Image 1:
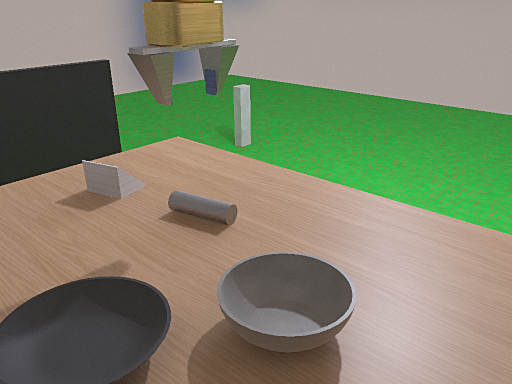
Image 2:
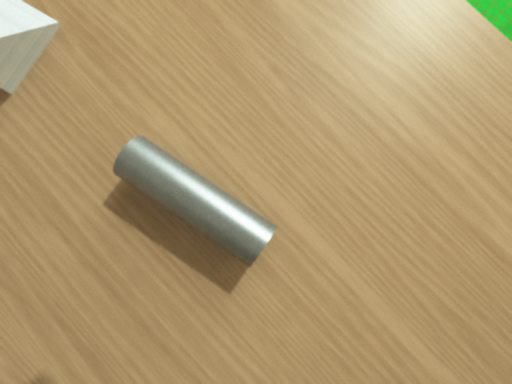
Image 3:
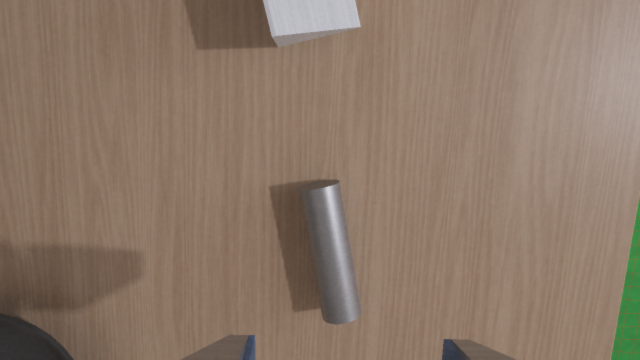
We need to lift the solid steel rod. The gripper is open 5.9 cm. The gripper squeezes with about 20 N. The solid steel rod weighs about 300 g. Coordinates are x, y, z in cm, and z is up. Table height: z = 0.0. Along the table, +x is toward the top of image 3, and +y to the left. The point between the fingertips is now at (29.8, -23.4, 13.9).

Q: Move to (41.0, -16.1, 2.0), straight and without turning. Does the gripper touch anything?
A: Yes
